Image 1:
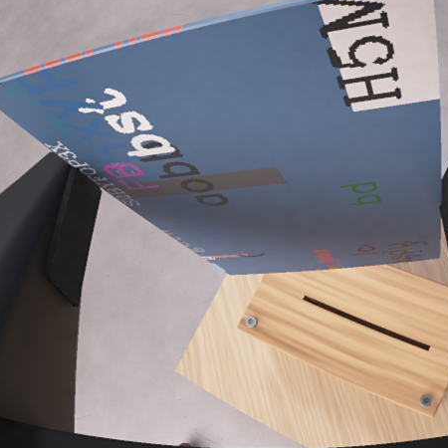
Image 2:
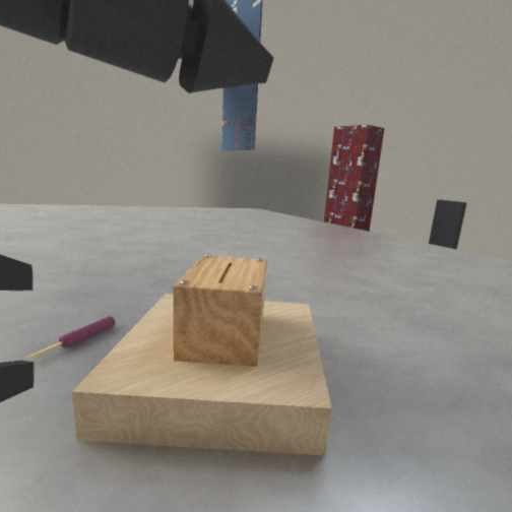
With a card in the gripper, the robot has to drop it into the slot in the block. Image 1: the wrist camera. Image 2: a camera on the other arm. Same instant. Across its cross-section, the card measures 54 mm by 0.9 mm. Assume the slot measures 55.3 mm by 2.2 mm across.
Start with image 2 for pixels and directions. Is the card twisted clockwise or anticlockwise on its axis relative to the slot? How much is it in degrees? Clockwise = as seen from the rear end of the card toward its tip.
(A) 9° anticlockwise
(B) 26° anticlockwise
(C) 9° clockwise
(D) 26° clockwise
B
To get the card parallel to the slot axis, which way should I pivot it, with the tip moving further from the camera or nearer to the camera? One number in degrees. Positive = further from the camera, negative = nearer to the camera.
0
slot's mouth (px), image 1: (364,323)
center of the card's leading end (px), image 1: (330,267)
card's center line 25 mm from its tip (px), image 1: (306,236)
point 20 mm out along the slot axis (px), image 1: (357,315)
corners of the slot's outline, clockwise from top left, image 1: (305,294), (430,345), (427,351), (302,299)
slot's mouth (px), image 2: (225,272)
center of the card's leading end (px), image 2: (236,150)
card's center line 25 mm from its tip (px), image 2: (238,104)
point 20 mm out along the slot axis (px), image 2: (226,241)
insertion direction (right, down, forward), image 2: [-0.08, 0.95, 0.31]
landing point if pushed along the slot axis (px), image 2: (231,272)
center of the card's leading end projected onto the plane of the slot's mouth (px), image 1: (368,314)
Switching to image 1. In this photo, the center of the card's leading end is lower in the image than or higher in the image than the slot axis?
higher
